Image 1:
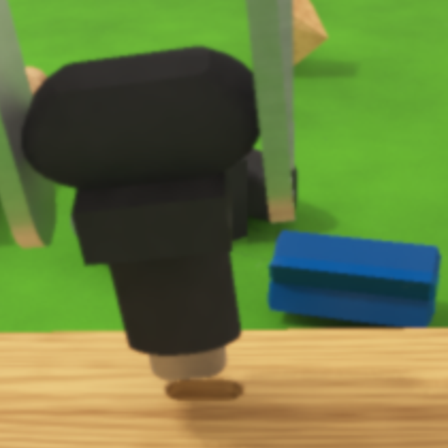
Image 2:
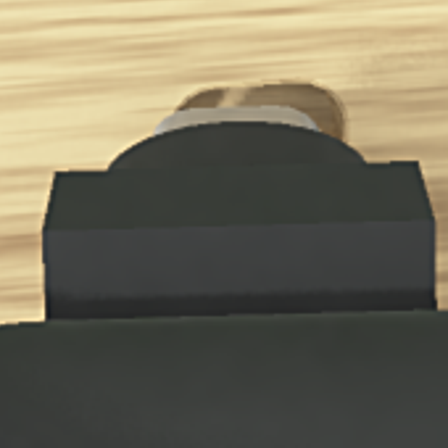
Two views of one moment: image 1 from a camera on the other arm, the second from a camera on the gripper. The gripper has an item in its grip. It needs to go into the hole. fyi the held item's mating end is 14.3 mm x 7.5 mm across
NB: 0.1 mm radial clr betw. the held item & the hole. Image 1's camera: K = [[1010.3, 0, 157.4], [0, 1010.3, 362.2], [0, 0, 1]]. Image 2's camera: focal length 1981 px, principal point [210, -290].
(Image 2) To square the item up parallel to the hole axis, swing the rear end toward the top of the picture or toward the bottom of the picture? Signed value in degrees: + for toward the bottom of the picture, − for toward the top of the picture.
-10
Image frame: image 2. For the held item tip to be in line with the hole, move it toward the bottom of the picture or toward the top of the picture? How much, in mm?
0.5 mm up
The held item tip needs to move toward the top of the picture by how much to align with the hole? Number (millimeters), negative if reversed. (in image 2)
+0.5
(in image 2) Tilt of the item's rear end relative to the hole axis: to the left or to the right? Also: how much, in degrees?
6° left
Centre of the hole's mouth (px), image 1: [204, 388]
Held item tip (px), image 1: [189, 366]
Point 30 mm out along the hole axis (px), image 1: [201, 243]
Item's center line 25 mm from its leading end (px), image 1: [168, 257]
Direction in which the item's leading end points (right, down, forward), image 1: [0.16, 0.74, 0.66]
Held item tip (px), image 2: [236, 148]
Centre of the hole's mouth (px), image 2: [259, 132]
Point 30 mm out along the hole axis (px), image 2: [314, 201]
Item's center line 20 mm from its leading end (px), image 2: [238, 246]
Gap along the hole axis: 5.2 mm
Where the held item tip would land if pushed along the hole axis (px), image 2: [228, 138]
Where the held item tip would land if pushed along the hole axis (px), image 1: [190, 389]
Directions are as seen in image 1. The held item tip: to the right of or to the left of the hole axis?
Left
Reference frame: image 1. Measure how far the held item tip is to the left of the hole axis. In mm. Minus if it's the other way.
+2.6
